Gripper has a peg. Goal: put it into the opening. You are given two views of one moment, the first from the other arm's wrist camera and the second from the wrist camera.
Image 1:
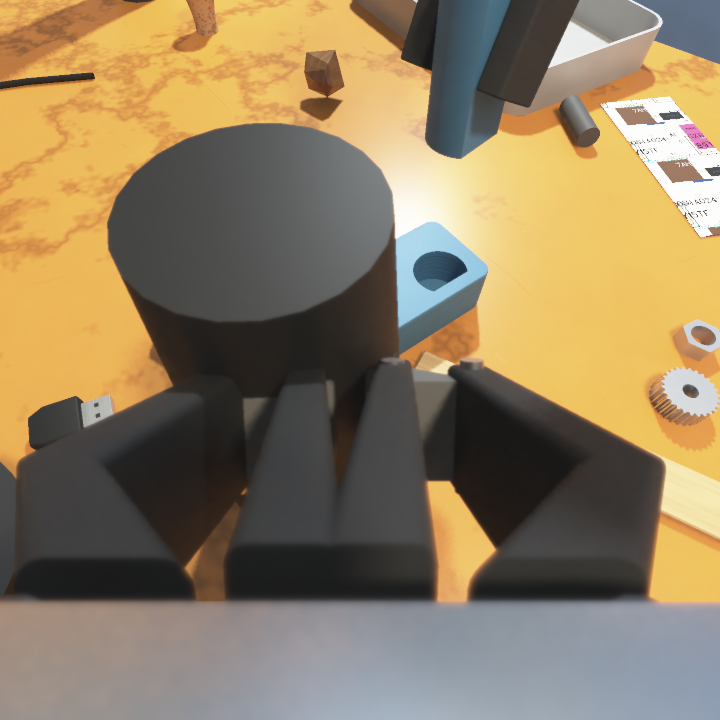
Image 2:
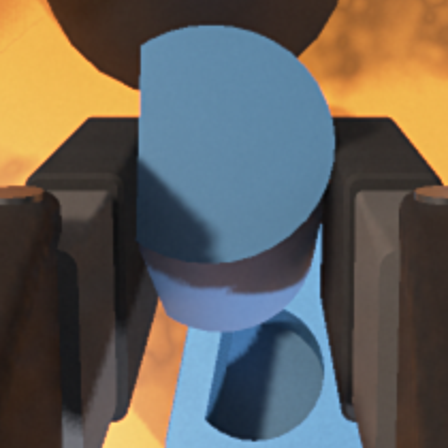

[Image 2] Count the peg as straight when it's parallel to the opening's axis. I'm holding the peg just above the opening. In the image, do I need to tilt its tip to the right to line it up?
Yes
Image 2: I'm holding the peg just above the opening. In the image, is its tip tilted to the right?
No
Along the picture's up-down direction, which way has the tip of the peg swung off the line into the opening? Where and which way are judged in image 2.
Upward
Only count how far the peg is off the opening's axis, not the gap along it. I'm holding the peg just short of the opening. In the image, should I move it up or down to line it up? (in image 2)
down
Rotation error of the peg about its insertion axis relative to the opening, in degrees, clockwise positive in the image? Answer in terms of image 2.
-10
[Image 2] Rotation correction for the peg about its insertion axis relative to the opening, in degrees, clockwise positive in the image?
+10
